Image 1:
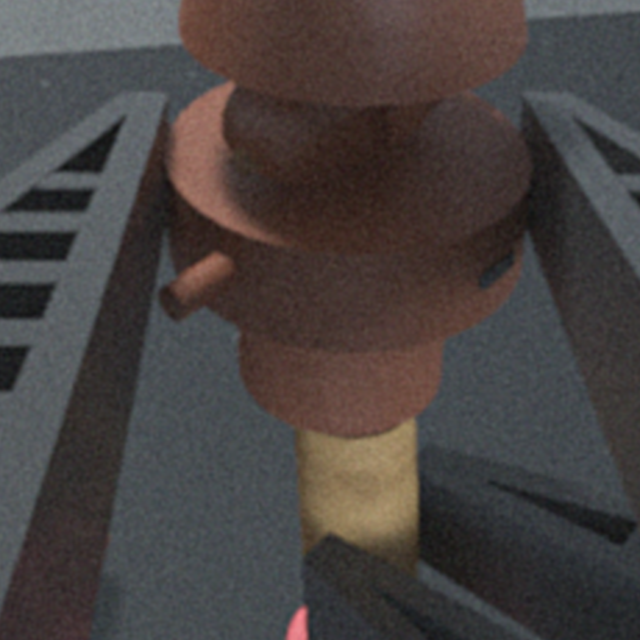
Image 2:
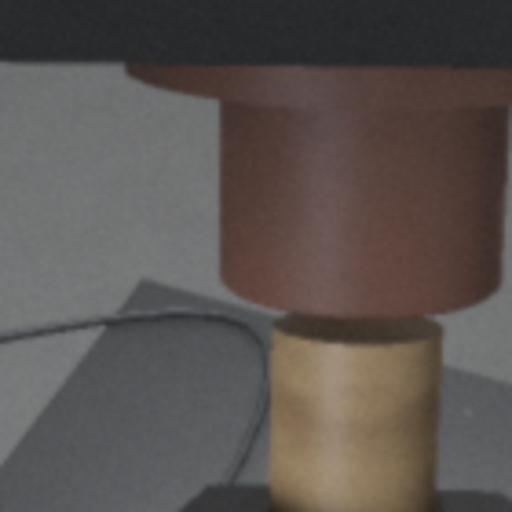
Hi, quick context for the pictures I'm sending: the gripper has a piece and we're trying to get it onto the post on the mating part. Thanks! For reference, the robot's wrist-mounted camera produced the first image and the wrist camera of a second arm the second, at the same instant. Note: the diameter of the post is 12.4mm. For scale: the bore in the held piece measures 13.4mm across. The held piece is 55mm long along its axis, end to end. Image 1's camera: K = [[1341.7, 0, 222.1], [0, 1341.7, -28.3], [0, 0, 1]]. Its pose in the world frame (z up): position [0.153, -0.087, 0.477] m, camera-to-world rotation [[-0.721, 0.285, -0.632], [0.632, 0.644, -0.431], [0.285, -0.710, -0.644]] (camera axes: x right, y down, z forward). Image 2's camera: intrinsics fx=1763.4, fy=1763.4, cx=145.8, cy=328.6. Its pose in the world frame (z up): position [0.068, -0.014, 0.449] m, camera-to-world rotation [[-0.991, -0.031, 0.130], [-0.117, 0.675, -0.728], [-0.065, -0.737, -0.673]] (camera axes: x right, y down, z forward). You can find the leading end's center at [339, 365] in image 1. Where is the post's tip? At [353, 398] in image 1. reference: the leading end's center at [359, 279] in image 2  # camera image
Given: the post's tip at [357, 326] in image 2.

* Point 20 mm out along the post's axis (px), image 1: [345, 226]
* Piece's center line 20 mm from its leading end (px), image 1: [344, 198]
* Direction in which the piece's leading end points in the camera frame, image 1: [0.01, 0.92, 0.40]
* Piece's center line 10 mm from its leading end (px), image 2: [363, 144]
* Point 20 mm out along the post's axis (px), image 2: [365, 47]
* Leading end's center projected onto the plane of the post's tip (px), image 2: [357, 321]
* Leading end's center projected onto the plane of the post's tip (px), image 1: [340, 391]
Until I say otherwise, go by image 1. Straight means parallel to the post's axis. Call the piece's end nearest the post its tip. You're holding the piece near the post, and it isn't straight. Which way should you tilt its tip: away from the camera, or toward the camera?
toward
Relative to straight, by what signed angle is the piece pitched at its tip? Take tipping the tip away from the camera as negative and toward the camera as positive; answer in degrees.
-3°
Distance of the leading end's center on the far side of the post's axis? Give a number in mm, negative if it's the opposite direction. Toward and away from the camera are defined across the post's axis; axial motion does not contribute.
+1
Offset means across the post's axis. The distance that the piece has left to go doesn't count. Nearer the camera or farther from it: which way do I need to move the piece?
Nearer the camera.
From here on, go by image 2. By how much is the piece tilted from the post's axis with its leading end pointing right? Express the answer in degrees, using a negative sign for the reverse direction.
0
